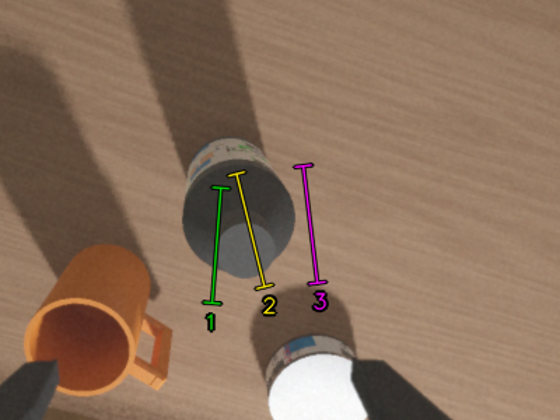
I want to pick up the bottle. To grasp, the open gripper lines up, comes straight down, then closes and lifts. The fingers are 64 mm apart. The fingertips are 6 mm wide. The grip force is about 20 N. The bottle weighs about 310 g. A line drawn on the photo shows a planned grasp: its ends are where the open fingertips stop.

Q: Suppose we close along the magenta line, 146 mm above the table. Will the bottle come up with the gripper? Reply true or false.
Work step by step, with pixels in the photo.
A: Open fingertips: (303, 166) and (317, 282)
Way in: clear.
Between the pads: nothing. They close 19 mm to the side of it.
Answer: false
